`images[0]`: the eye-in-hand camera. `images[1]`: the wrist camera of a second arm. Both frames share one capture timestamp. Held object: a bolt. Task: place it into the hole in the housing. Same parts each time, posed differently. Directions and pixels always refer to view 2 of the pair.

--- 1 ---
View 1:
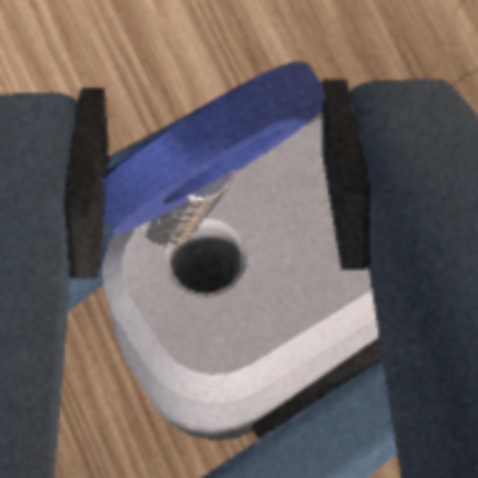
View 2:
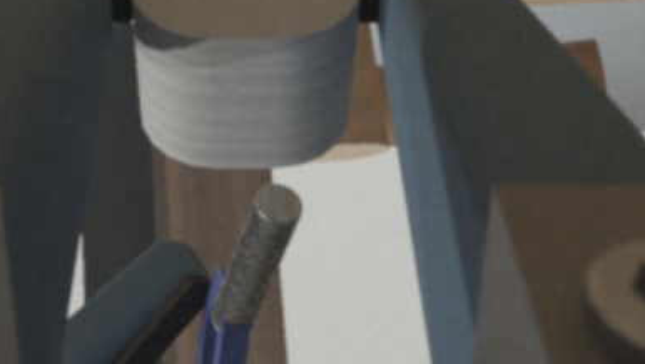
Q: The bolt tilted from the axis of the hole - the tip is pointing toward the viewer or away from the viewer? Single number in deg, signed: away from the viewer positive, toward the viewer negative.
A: -1
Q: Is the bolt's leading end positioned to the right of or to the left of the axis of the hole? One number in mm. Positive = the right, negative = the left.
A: +1.3
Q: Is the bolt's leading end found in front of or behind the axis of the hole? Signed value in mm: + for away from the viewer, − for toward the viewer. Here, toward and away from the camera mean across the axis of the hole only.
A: -2.6
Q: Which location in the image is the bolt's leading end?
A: [279, 202]
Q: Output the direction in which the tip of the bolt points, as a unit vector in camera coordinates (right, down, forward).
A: [0.22, -0.73, -0.65]

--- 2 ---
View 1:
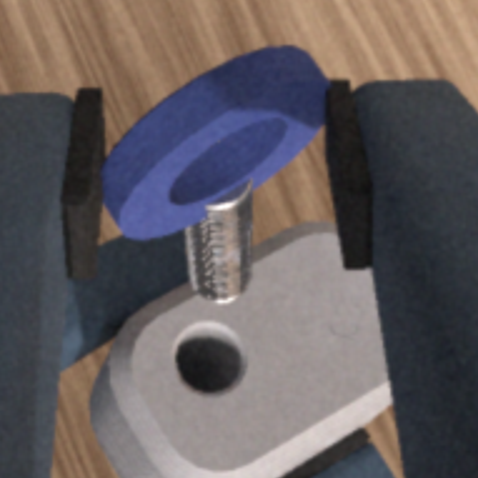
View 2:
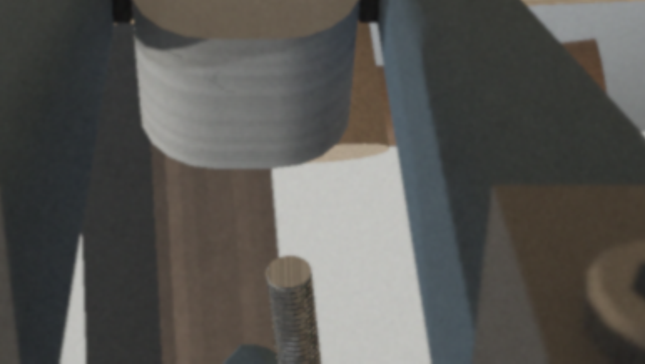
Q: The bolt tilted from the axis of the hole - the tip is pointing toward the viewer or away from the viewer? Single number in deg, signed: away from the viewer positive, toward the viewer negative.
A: +9
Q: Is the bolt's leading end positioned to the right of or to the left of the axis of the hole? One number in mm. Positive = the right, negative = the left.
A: +2.5
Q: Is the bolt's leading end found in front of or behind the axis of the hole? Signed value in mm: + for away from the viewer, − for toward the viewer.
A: -2.4
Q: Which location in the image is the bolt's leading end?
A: [288, 271]
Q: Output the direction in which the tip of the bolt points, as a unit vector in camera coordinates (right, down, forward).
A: [-0.10, -0.86, -0.51]

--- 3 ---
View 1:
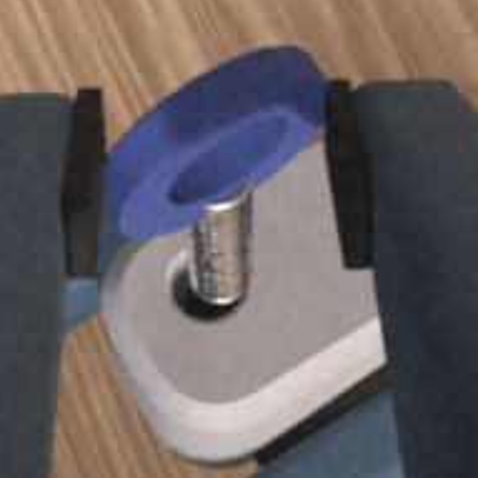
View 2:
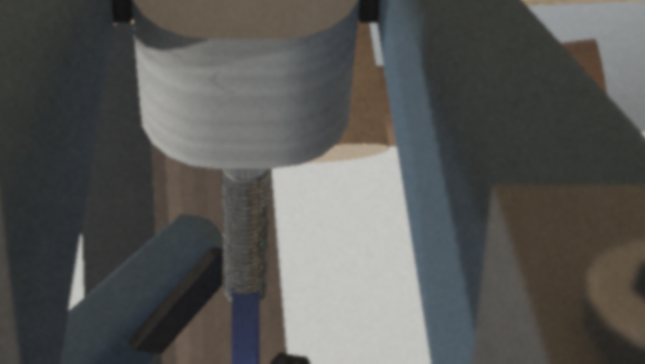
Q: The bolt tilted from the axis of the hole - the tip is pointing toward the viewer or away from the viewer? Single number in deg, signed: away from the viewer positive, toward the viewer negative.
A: 0
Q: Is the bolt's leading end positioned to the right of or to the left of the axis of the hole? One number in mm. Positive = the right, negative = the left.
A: -2.1
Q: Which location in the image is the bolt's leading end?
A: [245, 161]
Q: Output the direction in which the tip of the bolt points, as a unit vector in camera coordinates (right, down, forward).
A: [0.00, -0.76, -0.65]

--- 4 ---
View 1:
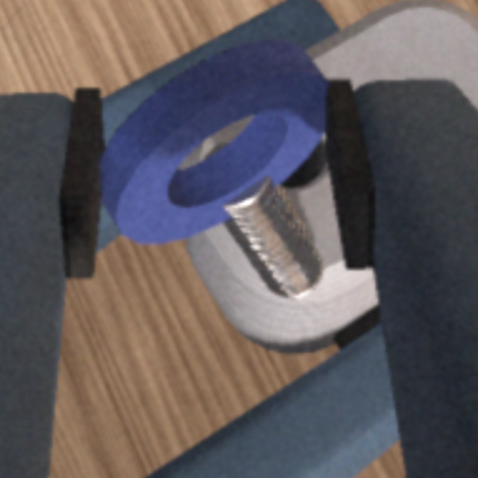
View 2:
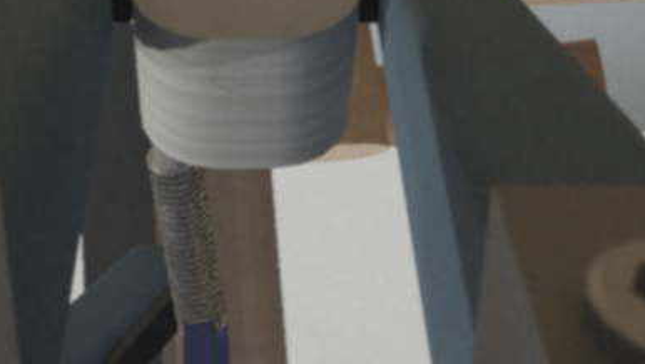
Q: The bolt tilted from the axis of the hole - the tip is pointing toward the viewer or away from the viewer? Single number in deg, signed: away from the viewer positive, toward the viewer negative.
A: +11
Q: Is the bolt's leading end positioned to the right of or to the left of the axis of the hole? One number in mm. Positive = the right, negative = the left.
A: -8.9
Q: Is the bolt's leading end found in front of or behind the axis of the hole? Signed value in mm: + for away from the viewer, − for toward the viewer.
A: -5.1
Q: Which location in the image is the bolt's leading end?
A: [173, 153]
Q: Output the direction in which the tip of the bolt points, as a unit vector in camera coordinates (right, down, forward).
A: [-0.10, -0.86, -0.49]

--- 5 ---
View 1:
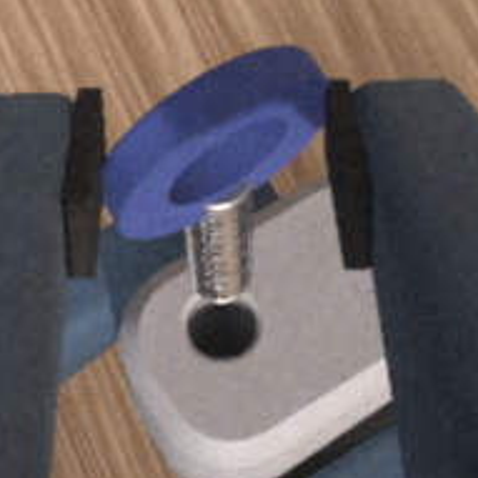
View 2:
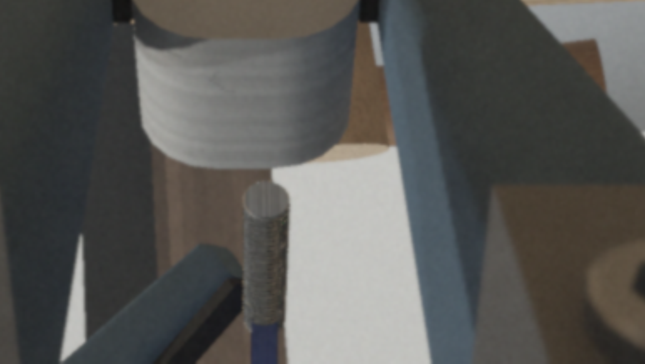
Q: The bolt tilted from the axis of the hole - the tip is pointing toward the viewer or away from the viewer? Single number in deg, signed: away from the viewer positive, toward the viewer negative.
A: 0
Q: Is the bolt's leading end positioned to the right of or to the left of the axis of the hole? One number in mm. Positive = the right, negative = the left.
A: 0.0
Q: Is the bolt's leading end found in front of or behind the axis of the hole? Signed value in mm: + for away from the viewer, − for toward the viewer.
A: 0.0
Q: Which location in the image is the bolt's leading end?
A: [266, 199]
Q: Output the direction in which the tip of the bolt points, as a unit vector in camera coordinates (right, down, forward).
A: [0.00, -0.76, -0.65]

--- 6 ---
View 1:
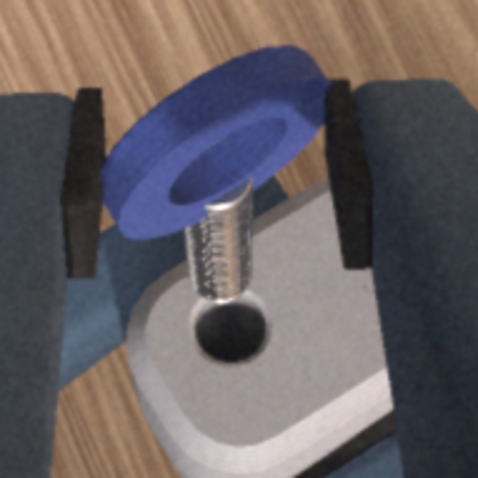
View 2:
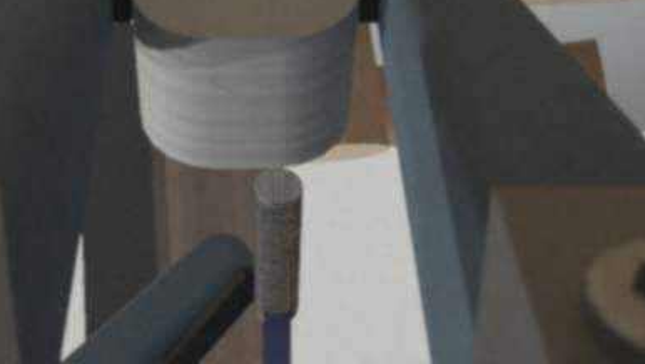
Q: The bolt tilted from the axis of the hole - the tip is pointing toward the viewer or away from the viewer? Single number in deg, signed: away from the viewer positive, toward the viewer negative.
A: 0
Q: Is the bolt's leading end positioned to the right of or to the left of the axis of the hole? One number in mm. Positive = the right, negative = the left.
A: +1.2
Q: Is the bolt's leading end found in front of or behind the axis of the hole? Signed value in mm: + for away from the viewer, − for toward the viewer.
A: -0.1
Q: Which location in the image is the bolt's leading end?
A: [279, 185]
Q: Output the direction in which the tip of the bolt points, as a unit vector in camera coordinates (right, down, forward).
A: [-0.01, -0.76, -0.65]
